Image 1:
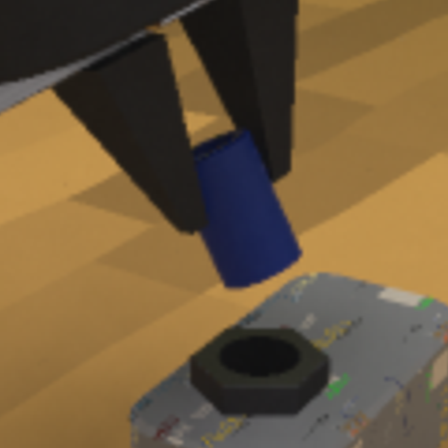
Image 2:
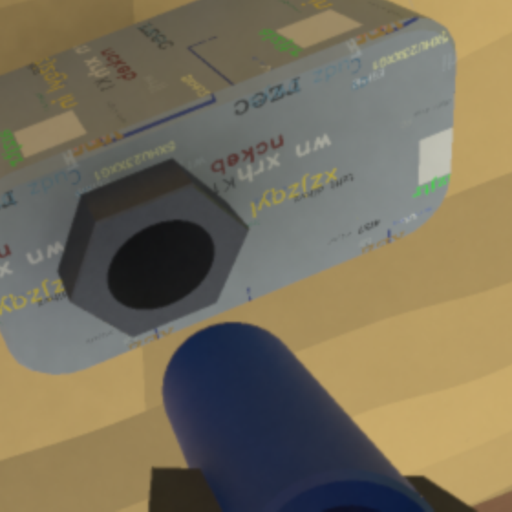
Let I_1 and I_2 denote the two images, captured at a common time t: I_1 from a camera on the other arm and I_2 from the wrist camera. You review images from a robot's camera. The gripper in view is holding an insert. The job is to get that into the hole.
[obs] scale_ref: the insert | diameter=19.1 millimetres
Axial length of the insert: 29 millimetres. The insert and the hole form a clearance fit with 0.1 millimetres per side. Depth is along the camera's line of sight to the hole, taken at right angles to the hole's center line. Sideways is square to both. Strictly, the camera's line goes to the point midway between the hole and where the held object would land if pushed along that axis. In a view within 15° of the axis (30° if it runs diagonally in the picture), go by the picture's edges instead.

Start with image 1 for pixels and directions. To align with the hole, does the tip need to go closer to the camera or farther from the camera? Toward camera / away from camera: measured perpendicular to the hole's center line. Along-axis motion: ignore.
farther

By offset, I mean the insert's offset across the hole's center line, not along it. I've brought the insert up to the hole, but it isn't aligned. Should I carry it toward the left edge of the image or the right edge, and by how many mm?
The left edge, 0.8 mm

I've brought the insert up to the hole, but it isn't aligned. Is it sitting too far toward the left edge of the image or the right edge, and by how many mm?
The right edge, 0.8 mm

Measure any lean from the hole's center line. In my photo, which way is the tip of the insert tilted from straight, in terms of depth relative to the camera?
Toward the camera

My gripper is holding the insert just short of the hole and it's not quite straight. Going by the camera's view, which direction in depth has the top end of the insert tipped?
Away from the camera

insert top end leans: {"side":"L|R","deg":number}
{"side":"L","deg":24}

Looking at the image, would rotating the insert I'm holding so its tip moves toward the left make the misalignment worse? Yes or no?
No
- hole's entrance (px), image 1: (259, 355)
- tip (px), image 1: (263, 269)
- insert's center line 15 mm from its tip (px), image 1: (235, 208)
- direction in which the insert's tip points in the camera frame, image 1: [0.40, 0.82, 0.41]
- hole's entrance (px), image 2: (161, 266)
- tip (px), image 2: (232, 390)
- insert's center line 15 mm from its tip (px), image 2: (279, 465)
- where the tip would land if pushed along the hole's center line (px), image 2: (160, 272)
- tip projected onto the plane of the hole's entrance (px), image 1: (263, 357)

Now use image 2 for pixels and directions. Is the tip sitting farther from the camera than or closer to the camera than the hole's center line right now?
farther

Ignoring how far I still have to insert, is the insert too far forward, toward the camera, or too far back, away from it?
It's too far back.

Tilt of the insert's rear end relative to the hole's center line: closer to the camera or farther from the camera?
closer

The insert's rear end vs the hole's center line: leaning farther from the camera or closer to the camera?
closer
